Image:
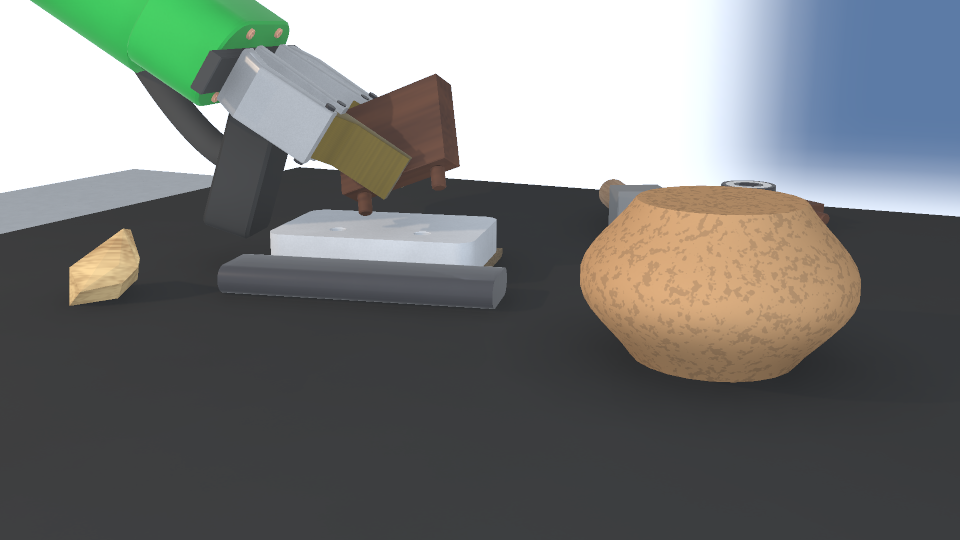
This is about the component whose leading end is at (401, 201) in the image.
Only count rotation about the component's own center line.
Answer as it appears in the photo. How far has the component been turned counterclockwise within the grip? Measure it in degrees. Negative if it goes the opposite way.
15.4
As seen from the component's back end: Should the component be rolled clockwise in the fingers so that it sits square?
No
